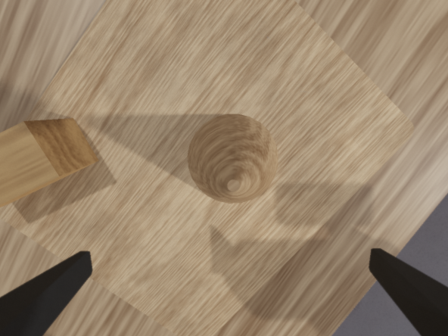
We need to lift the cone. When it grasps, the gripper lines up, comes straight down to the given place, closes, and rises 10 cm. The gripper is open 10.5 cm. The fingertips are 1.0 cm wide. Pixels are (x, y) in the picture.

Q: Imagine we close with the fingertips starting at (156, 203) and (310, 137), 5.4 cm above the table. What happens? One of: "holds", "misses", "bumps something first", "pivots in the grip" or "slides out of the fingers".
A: holds
